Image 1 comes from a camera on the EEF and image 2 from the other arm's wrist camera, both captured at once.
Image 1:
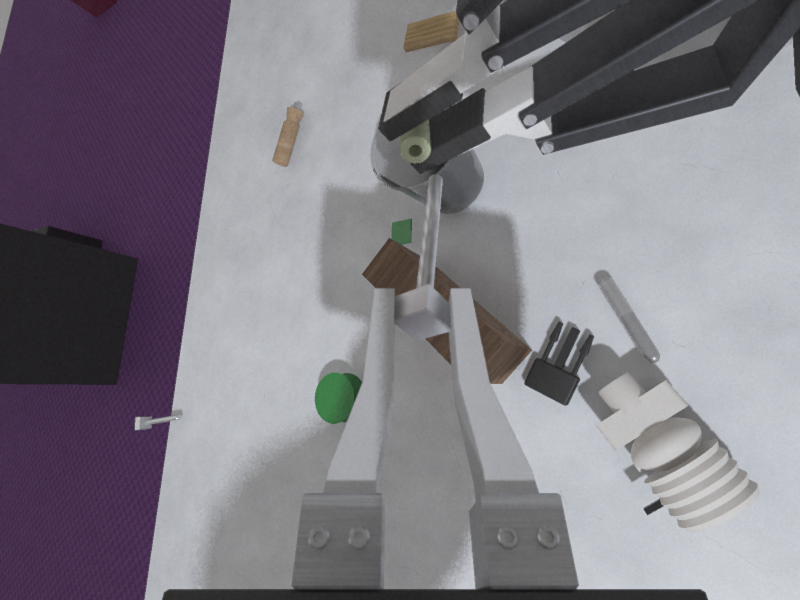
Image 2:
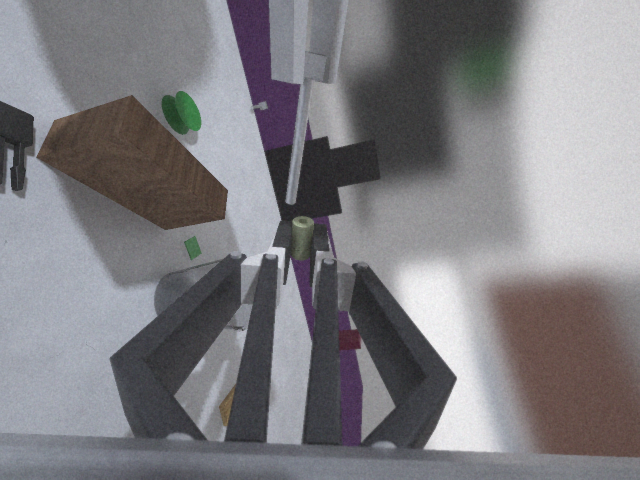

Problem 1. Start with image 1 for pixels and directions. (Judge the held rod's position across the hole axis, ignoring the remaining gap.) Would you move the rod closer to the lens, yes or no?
Yes
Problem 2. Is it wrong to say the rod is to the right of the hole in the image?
No
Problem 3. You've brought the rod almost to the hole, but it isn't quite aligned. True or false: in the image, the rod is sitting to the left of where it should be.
False
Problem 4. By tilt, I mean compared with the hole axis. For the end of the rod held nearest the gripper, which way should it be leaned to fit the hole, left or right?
right
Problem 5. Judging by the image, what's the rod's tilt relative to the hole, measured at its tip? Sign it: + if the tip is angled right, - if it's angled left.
6°
